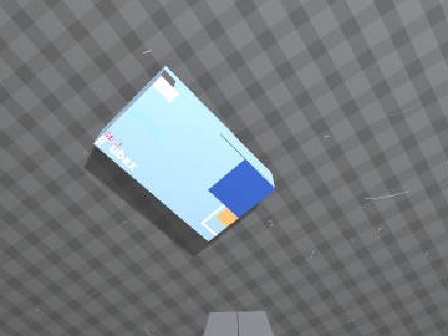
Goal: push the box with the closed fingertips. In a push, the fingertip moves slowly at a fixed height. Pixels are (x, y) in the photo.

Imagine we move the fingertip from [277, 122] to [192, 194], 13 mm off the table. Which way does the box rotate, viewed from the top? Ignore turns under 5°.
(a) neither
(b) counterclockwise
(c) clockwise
c
